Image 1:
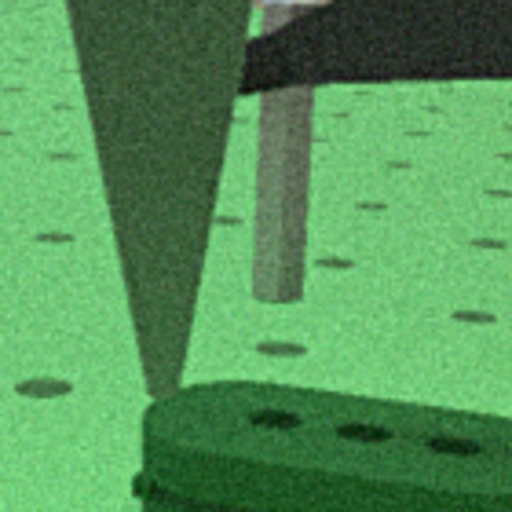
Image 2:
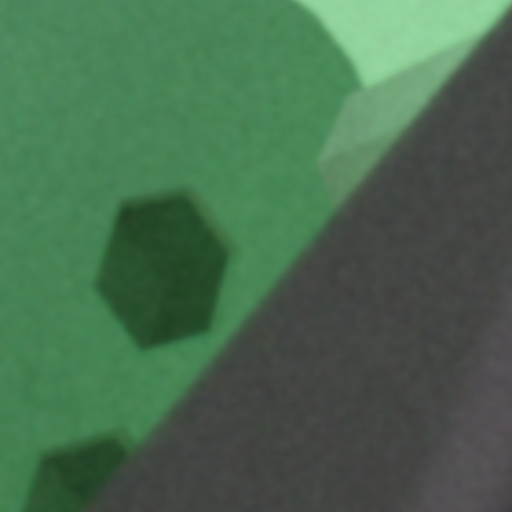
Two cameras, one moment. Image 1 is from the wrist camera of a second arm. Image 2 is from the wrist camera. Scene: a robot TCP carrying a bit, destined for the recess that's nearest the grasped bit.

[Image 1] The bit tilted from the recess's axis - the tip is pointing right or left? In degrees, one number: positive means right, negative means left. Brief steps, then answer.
Tip at [277, 297]
30 mm back along its center line: [286, 99]
If it were straight, that would be at [286, 99]
The difference has a component of 0.0 px right
At about 6.78 px/mm, that's 0.0 / 6.78 = 0.0 mm
Its back end leans asin(0.0 / 30) = 0° that way
Final answer: 0

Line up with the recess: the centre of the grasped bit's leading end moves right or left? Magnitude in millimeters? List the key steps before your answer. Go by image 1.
Tip at [277, 297], recess at [276, 417]
Gap along the axis ≈ 19.6 mm
Pushed straight in, it lands at [272, 414]
Its miss has a component of 4.7 px left
Scale that way ≈ 6.19 px/mm
Offset = 4.7 / 6.19 = 0.8 mm
Final answer: 0.8 mm right

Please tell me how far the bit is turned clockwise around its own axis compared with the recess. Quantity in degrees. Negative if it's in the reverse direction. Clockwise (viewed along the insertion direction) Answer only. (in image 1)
13

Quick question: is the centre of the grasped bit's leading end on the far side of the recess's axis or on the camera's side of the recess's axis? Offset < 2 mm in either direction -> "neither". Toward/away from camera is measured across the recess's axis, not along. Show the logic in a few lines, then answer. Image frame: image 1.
Image 1: tip at [277, 297], recess at [276, 417]
Image 2: tip at [376, 172], recess at [168, 268]
Let g be the gap along the axis, d the offset away from image 1's camera, and s the offset to the right in image 1
s ≈ -0.8 mm
In image 1 it looks 18.8 mm out along the axis: 0.94 g + 0.35 d = 18.8
In image 2 it looks 12.0 mm out along the axis: 0.55 g + 0.77 d - 0.32 s = 12.0
Solving: g = 19.5 mm, d = 1.3 mm
Final answer: neither
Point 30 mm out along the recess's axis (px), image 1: [285, 233]
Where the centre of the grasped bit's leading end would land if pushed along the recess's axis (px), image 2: [187, 257]
